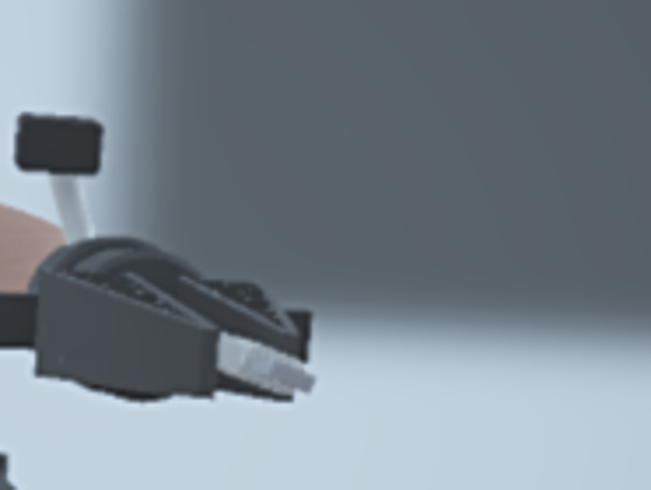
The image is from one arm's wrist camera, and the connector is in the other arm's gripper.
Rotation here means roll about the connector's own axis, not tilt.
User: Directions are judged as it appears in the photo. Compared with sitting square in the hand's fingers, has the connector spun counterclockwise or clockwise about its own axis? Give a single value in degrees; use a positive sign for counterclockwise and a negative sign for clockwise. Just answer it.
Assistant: -19
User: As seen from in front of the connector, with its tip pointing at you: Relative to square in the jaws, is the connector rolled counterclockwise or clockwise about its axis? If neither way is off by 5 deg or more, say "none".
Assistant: clockwise
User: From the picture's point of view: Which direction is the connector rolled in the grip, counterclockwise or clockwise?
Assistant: clockwise
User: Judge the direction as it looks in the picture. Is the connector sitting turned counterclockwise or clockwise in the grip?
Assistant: clockwise
